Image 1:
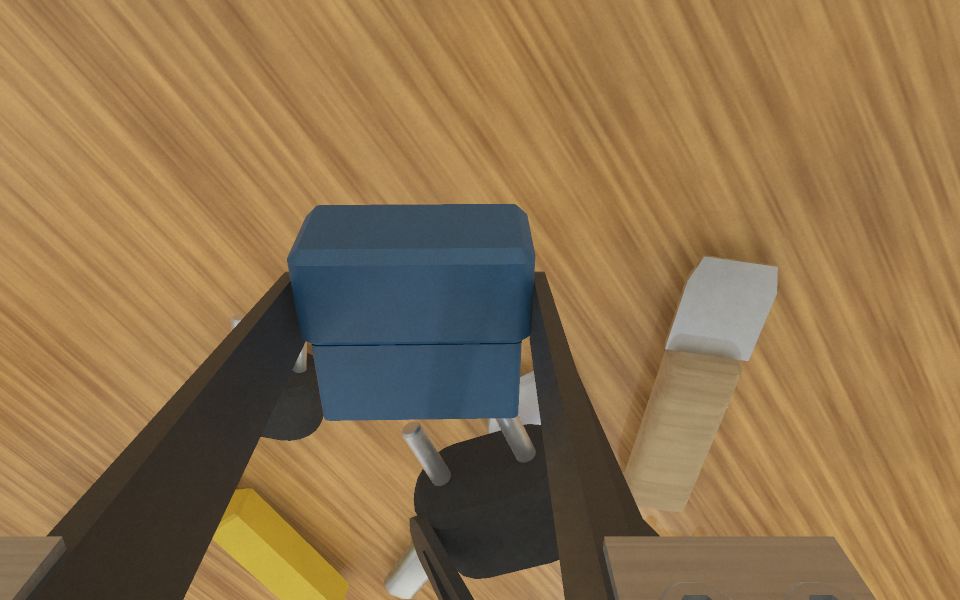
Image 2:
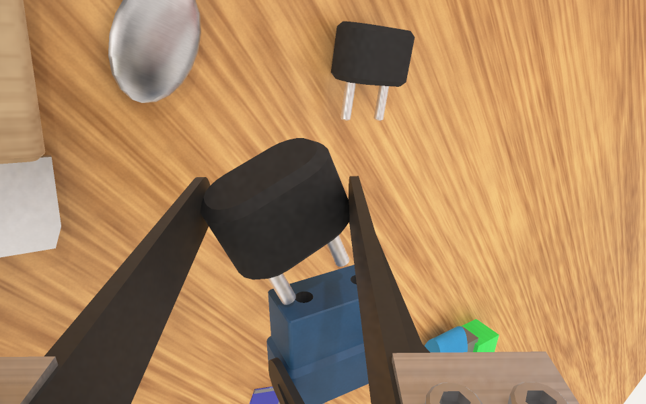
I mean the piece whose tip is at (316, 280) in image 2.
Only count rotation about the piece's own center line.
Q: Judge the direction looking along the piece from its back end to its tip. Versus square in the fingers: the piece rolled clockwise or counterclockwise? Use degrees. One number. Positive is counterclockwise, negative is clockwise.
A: 29
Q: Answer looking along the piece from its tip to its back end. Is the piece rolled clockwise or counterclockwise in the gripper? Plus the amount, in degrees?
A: 29 degrees clockwise
